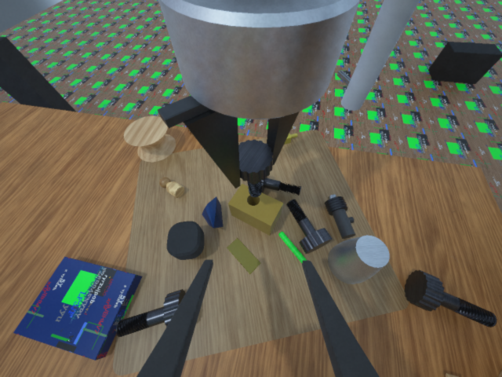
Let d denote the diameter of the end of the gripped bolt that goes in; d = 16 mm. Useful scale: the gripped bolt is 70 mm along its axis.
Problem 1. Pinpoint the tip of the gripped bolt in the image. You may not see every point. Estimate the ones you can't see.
x=255, y=191

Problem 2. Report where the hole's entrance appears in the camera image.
x=253, y=199

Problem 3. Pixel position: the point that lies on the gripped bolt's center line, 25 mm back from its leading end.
x=254, y=181

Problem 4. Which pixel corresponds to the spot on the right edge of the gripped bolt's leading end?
x=261, y=191

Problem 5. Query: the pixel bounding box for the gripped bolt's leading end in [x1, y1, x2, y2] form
[249, 186, 261, 197]

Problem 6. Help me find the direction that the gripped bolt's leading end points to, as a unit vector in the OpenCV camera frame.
[0.06, 0.49, 0.87]

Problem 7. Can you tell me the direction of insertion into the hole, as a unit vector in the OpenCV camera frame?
[0.04, 0.51, 0.86]

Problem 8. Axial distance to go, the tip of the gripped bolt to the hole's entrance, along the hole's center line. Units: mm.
Unclear at this size: about 21 to 48 mm. A closer look would help.

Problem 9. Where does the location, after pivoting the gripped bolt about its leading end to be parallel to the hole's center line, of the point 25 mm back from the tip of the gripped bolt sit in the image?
x=254, y=180

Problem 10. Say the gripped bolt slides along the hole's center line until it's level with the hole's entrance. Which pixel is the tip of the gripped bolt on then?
x=255, y=202

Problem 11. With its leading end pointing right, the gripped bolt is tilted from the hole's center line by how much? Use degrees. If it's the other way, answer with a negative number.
1

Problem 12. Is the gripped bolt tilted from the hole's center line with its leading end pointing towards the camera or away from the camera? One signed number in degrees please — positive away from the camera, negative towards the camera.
2
